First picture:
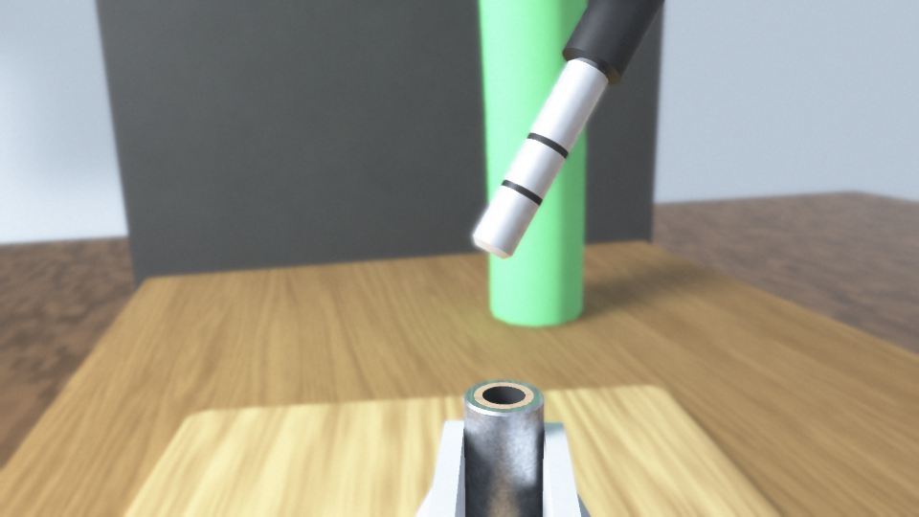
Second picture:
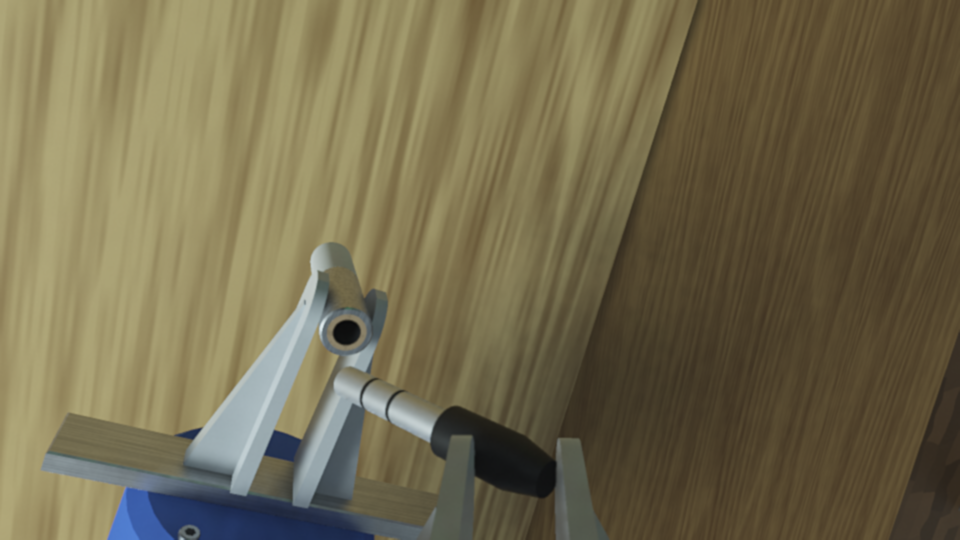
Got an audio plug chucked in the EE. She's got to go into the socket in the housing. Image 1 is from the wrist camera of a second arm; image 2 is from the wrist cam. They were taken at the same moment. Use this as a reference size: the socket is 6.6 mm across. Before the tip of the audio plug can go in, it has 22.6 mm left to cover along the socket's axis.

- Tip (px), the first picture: (489, 252)
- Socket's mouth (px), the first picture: (503, 395)
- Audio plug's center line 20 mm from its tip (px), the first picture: (557, 128)
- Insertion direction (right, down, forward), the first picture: [0.02, 0.97, 0.24]
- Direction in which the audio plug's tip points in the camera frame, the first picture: [-0.48, 0.88, 0.00]
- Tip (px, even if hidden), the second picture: (343, 380)
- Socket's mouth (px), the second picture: (346, 332)
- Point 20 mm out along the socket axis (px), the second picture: (355, 370)
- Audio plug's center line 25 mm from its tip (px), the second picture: (429, 421)
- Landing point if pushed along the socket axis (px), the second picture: (336, 335)
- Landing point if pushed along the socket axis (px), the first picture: (490, 399)
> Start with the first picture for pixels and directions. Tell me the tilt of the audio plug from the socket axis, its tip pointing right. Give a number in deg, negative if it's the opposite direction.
-29
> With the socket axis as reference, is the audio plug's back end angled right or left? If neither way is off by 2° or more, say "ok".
Right
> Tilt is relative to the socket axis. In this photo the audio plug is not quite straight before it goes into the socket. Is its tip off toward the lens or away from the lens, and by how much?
Toward the lens, 15°
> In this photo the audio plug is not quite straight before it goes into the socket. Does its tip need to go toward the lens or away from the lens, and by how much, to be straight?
Away from the lens, 15°
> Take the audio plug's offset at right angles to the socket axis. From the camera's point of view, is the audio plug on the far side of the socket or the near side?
The near side
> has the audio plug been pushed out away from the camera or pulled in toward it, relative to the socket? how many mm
pulled in toward the camera, 1.5 mm
